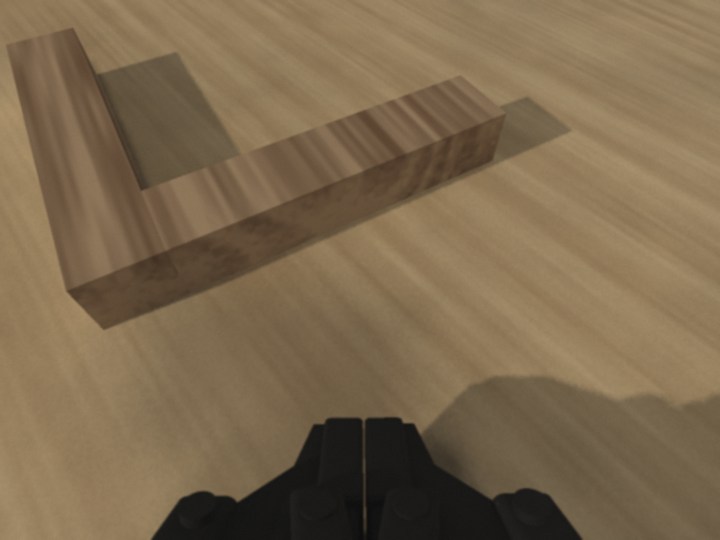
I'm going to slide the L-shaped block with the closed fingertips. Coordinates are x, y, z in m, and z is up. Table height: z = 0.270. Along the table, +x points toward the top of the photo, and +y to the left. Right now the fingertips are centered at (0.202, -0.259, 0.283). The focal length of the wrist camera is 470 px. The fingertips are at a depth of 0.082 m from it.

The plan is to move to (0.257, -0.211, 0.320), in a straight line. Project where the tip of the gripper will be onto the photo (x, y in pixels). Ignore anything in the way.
(91, 92)

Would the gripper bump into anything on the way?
No

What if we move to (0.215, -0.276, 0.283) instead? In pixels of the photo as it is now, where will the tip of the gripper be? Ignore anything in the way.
(450, 395)
